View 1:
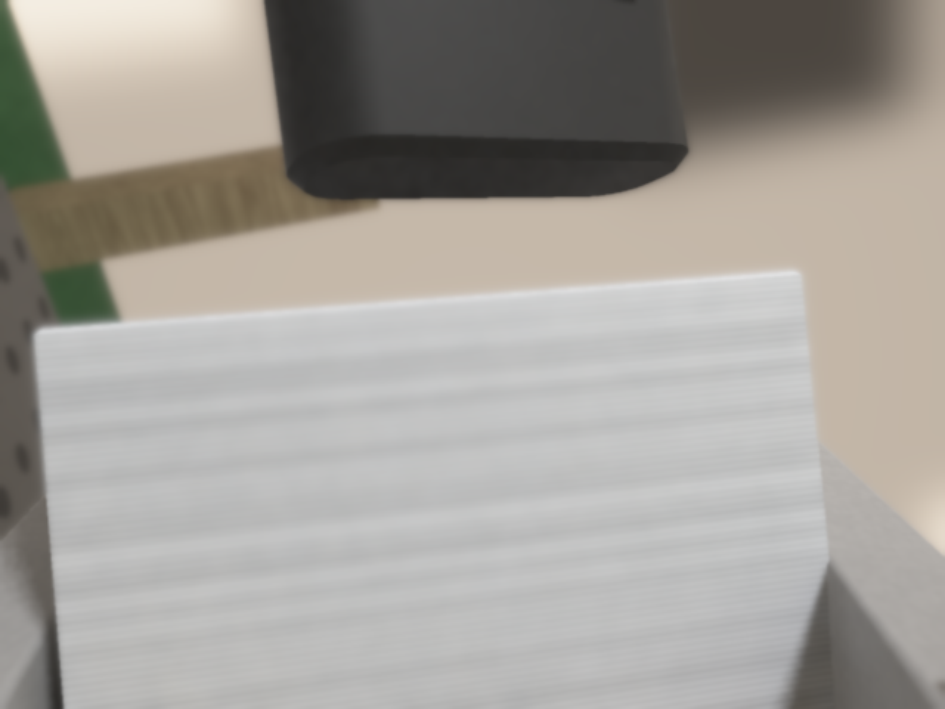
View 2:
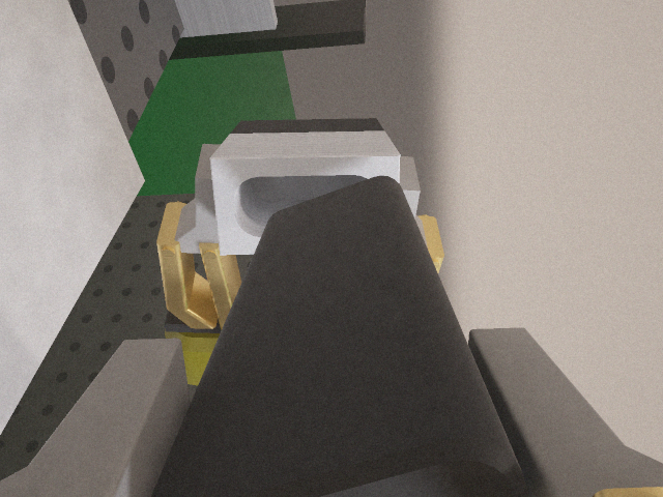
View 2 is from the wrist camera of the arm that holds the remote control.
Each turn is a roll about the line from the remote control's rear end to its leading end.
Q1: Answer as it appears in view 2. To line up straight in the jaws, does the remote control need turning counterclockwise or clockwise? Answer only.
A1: Clockwise

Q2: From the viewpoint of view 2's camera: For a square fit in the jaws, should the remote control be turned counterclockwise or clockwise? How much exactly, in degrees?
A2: Clockwise, 19°
